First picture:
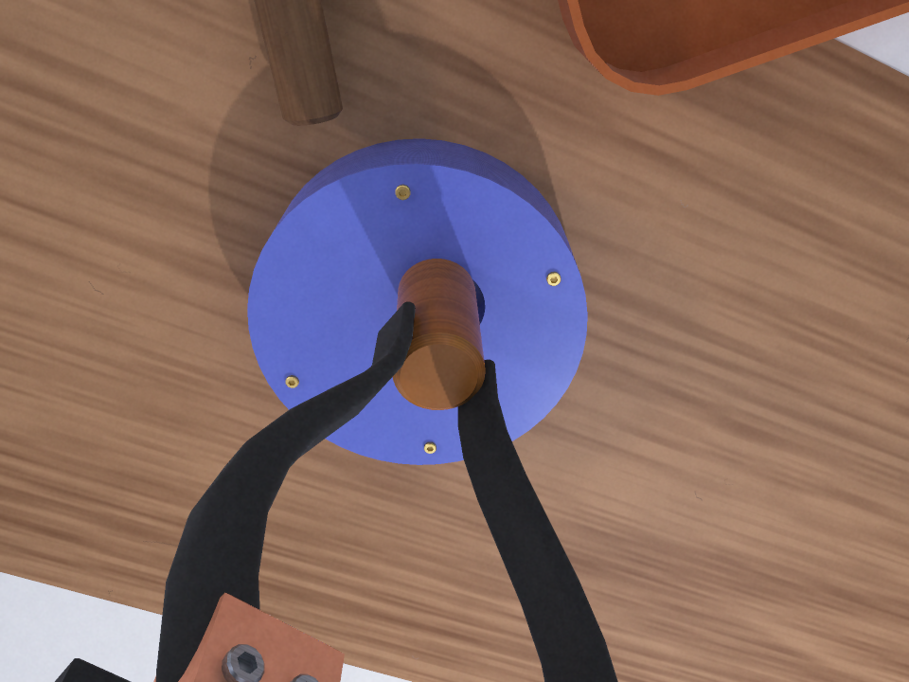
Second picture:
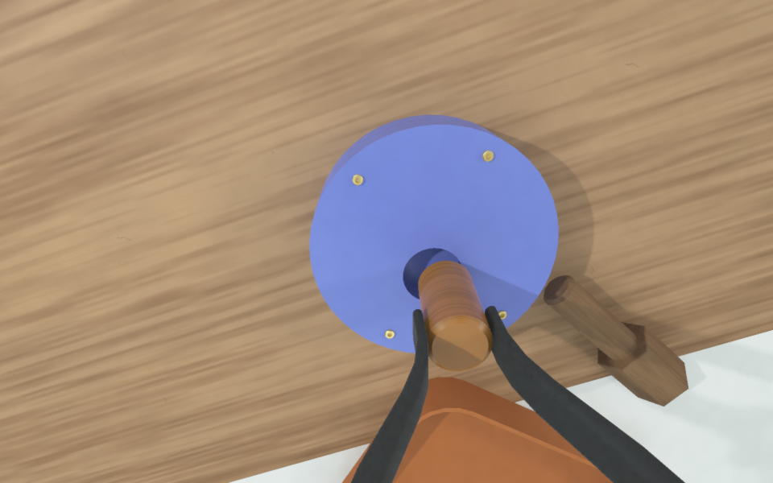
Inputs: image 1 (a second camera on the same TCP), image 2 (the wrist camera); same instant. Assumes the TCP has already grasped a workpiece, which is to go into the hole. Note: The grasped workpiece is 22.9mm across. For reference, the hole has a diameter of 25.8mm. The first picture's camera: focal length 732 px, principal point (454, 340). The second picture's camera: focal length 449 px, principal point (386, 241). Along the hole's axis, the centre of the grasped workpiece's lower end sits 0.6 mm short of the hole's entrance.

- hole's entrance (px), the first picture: (442, 307)
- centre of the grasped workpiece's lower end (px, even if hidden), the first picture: (436, 290)
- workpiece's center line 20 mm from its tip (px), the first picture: (437, 324)
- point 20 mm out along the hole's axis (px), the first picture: (441, 339)
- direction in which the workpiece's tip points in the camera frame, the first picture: [-0.03, -0.52, 0.86]
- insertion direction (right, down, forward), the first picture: [0.00, -0.49, 0.87]
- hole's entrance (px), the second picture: (432, 275)
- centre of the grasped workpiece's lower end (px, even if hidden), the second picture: (444, 282)
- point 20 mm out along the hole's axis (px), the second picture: (439, 299)
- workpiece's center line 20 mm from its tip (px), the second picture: (450, 307)
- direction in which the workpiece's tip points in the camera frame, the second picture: [0.01, -0.39, 0.92]
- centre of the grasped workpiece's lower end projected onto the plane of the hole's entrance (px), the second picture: (444, 282)
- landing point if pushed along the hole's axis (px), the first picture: (436, 290)

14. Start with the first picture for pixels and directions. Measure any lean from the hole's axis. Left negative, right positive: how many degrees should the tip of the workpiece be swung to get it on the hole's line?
2°

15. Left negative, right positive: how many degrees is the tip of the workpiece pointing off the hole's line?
-2°

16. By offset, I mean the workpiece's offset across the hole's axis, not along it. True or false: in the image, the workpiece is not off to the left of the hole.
False

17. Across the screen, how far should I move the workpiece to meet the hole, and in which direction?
1.9 mm to the right

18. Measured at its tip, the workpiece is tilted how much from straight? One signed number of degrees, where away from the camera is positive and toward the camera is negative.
-2°

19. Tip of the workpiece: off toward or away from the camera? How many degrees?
Toward, 2°

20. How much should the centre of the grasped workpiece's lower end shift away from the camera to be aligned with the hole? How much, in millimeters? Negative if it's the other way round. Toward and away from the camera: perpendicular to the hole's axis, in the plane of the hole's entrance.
5.7

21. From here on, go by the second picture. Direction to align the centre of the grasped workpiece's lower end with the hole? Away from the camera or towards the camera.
towards

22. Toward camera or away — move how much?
4.6 mm toward the camera.

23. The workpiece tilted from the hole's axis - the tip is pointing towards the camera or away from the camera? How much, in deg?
1° away
